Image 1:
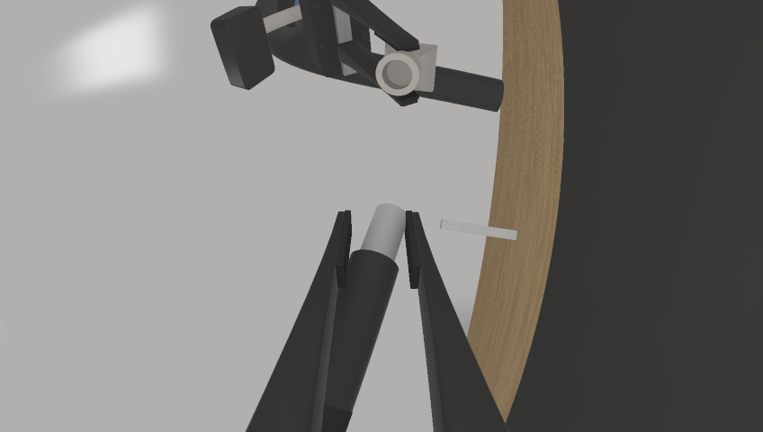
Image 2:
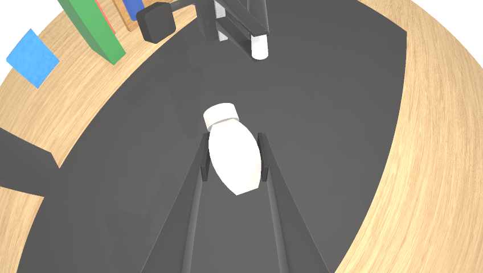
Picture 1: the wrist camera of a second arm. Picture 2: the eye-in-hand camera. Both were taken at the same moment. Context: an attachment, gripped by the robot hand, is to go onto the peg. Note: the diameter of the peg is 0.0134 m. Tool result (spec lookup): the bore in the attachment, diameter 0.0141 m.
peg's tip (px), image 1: [391, 214]
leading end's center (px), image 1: [397, 74]
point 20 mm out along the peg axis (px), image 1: [404, 177]
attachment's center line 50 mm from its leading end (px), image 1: [416, 61]
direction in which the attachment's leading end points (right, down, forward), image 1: [-0.28, 0.56, -0.78]
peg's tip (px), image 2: [260, 54]
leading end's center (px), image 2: [218, 111]
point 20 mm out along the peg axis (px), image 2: [261, 75]
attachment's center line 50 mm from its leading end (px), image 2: [245, 187]
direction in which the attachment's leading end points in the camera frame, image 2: [-0.33, -0.91, 0.25]
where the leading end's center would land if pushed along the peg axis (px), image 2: [222, 44]
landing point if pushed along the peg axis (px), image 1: [353, 155]
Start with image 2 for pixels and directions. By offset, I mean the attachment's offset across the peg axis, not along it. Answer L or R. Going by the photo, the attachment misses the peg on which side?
L
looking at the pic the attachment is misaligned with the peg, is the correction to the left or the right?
to the right
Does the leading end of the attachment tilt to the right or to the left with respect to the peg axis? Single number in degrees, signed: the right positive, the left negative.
-19
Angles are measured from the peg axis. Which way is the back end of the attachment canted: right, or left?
It's canted right.
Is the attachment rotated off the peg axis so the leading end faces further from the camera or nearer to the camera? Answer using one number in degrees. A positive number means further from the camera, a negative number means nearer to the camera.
1
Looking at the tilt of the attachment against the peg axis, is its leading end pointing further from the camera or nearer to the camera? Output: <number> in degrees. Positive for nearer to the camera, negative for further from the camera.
-1
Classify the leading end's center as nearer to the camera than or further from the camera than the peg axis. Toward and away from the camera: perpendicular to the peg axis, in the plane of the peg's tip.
nearer
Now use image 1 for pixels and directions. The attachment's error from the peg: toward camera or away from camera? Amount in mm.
Toward camera, 24.2 mm.
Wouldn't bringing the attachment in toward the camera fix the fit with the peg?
No
